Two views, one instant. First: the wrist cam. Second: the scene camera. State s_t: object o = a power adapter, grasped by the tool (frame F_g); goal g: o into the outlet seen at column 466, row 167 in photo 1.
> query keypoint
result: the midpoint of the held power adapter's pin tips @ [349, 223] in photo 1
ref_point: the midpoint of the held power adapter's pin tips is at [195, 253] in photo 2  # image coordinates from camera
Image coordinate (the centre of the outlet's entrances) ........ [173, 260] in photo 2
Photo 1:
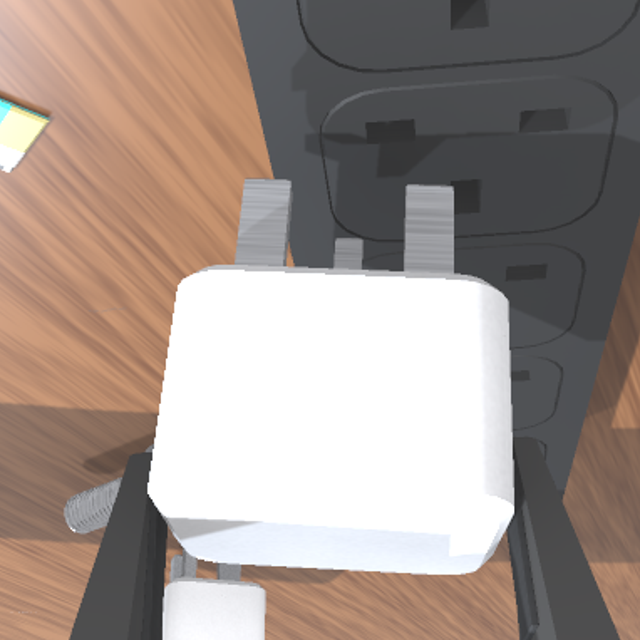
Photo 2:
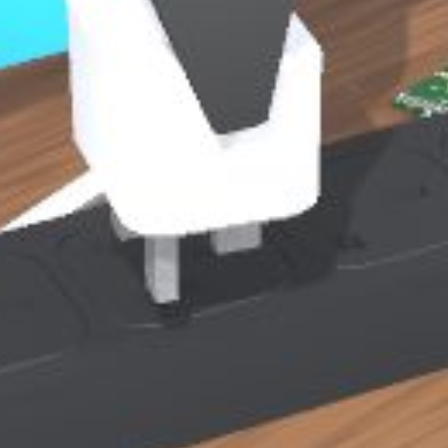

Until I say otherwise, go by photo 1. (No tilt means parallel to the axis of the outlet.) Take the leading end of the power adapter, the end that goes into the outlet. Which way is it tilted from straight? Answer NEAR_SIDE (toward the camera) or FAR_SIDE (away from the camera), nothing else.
NEAR_SIDE
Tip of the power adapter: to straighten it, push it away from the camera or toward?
Away
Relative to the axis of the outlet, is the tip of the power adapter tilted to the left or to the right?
right
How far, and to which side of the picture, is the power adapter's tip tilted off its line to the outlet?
5° to the right
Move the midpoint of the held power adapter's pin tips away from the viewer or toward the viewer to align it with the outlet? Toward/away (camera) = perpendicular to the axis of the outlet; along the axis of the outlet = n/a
away
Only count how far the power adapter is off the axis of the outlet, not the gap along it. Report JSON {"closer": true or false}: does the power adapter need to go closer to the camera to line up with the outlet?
{"closer": false}
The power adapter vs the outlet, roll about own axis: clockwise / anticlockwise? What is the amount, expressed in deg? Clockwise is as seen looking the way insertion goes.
4 degrees clockwise
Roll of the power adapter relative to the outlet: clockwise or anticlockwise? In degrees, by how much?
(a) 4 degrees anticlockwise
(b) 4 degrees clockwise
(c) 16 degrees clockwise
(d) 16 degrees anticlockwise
b
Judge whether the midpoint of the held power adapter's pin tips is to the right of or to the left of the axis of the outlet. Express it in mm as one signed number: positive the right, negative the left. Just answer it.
-17.9
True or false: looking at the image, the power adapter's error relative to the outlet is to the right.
False
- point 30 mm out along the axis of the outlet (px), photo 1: [485, 342]
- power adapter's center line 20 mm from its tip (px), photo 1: [341, 349]
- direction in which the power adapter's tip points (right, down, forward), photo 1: [0.06, -0.87, 0.49]
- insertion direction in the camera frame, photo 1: [-0.02, -0.84, 0.55]
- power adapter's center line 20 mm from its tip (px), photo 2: [193, 152]
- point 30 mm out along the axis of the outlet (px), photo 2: [155, 110]
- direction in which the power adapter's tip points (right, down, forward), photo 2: [-0.01, 0.74, 0.67]
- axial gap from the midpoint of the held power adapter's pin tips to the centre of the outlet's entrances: 10.2 mm
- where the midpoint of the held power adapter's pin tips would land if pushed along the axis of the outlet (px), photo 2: [200, 304]
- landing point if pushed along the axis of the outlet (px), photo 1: [347, 168]
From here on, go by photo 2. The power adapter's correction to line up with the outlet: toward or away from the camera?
Away
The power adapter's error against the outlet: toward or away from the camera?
Toward
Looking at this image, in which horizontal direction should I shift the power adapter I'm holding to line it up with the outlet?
To the left.
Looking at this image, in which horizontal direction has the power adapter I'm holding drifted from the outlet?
To the right.
